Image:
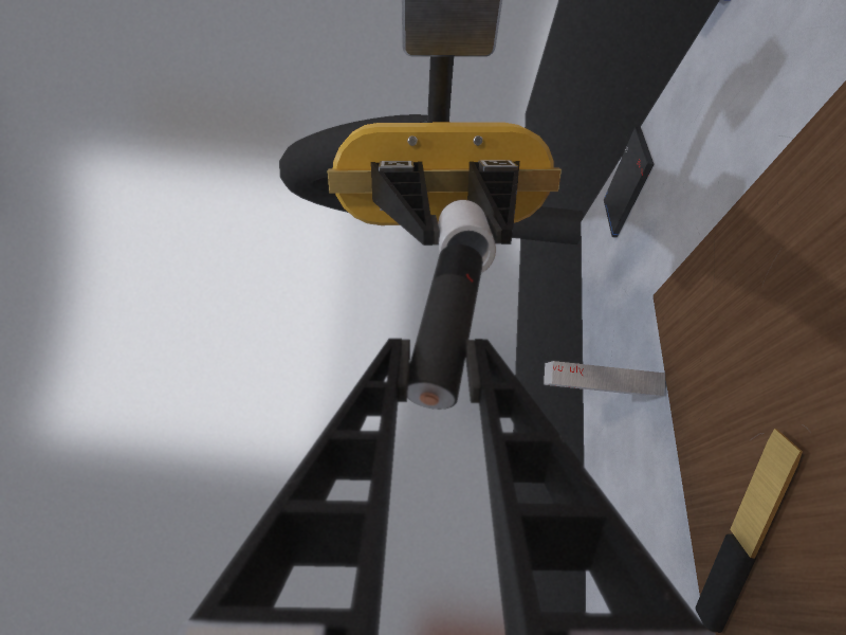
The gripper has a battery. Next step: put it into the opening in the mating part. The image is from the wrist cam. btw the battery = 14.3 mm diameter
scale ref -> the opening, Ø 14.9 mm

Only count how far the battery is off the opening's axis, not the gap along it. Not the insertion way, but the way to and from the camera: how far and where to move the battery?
0.7 mm farther from the camera

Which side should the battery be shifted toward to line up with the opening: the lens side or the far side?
the far side

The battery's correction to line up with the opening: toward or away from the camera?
Away

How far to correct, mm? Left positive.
-2.6 mm

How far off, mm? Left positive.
2.6 mm

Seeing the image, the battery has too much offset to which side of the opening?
The left

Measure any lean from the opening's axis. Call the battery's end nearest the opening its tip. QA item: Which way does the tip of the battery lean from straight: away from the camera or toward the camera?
The tip leans 21° toward the camera.

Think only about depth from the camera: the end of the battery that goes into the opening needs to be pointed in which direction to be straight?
Away from the camera

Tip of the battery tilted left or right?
Right

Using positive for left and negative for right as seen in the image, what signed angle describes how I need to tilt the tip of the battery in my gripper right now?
16°

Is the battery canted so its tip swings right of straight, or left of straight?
Right
